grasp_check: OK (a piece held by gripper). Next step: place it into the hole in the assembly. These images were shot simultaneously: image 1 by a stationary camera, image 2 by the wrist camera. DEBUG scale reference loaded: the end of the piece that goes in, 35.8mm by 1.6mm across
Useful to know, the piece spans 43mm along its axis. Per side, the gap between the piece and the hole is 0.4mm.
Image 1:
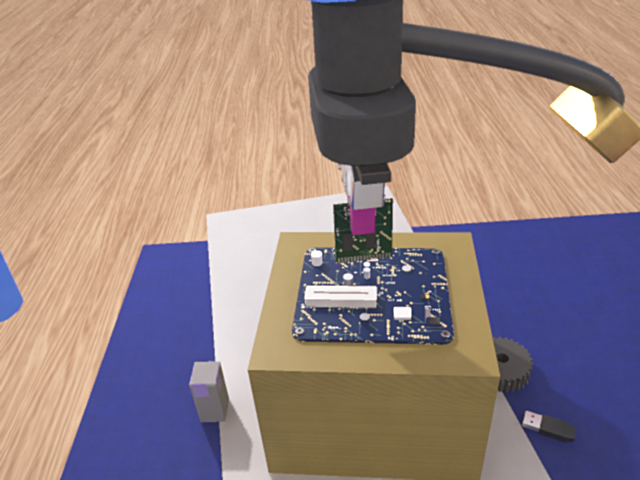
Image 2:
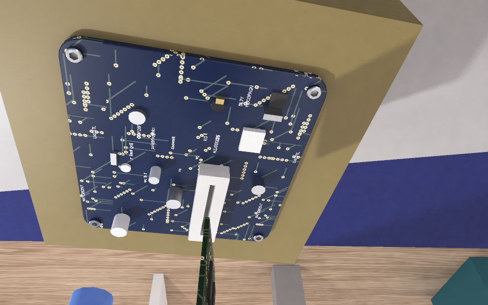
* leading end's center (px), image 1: (364, 259)
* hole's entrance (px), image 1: (340, 292)
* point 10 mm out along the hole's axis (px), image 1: (340, 281)
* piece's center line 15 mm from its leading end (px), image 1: (363, 240)
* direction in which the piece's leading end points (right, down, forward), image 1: [0.05, 0.82, 0.57]
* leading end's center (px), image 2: (210, 247)
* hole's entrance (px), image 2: (207, 212)
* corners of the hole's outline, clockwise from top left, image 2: (209, 184), (215, 185), (204, 235), (199, 235)
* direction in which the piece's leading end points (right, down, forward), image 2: [0.00, -0.67, 0.74]
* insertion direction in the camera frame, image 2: [-0.03, -0.67, 0.74]
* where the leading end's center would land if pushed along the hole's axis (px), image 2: (212, 189)
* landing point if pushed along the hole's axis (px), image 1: (364, 293)
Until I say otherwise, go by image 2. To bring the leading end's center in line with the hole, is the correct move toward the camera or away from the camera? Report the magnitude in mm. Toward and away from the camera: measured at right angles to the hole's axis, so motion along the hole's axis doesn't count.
away, 15.7 mm
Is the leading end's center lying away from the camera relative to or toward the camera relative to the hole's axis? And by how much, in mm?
toward, 15.7 mm
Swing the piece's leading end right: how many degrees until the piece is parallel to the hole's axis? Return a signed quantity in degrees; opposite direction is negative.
-1.9
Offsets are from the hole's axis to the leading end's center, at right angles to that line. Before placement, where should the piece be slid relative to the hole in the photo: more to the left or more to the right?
It should be slid more to the left.
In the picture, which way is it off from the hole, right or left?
right
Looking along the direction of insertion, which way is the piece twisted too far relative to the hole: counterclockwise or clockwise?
counterclockwise
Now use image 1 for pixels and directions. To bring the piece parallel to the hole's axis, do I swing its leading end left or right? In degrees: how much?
right, 0.2 degrees
